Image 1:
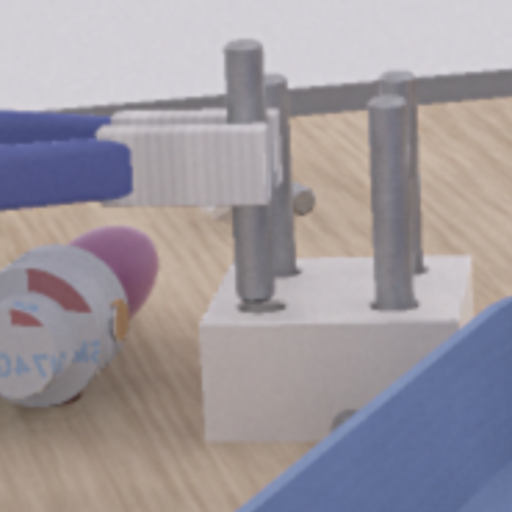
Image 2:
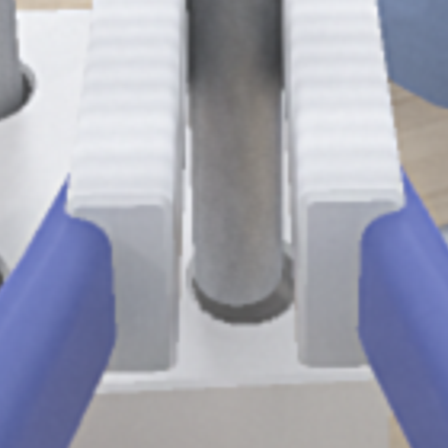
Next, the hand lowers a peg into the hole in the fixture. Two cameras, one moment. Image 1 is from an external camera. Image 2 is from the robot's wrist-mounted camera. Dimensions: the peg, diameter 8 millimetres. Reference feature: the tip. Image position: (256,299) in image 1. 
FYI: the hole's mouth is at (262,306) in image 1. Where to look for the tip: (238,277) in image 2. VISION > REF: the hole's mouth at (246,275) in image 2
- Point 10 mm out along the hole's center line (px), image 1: (260,258)
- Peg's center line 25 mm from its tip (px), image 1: (249,178)
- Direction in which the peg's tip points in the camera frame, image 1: [0.05, 0.97, 0.22]
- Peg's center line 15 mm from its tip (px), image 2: (236,147)
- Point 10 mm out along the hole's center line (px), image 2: (245,191)
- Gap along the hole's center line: 1.2 mm
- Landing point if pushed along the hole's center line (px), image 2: (238,288)
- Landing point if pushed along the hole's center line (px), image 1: (256,305)
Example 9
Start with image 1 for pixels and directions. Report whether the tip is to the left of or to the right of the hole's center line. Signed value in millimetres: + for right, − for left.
-1.3
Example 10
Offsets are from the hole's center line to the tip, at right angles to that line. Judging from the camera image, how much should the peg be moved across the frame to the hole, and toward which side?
1.3 mm toward the right
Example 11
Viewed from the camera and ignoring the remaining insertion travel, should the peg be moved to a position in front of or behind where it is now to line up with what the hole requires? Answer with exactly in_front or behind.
in_front
